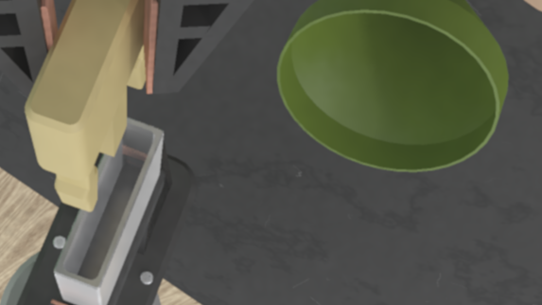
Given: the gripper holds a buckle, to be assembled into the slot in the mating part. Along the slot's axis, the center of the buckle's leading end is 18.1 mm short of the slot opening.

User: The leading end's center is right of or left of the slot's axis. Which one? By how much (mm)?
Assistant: left, 0.3 mm
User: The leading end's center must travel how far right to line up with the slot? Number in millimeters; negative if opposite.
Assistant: 0.3
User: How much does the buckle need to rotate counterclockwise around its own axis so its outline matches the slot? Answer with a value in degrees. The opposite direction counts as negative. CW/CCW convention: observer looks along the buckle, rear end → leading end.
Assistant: -1
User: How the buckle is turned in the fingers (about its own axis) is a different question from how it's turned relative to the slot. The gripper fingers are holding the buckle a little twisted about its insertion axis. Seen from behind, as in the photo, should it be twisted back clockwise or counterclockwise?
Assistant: Counterclockwise
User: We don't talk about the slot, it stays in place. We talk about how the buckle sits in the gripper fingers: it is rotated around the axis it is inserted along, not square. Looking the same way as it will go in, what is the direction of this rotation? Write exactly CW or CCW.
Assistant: CW
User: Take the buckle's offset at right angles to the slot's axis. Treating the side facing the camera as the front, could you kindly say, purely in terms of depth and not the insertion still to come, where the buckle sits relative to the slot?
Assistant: Behind it
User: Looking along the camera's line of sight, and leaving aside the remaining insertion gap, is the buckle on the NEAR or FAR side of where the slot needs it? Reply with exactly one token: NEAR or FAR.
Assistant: FAR
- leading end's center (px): (104, 137)
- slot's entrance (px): (109, 199)
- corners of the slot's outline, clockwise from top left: (123, 121), (156, 133), (95, 282), (60, 268)
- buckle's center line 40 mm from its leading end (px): (99, 41)
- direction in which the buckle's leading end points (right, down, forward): [0.00, 0.28, 0.96]
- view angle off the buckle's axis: 24°
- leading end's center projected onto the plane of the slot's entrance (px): (106, 167)
